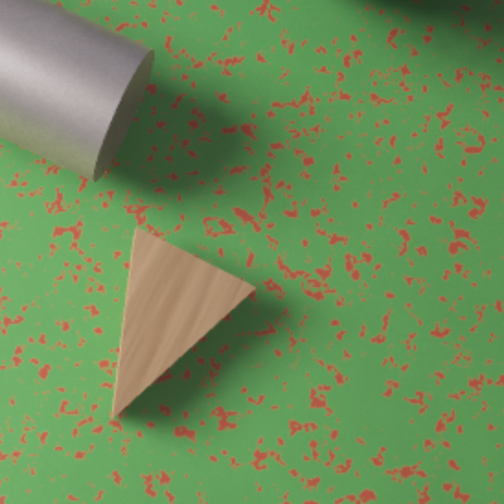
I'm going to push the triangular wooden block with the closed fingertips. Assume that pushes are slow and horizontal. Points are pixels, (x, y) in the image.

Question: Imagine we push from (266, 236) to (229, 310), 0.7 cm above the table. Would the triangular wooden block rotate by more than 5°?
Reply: Yes
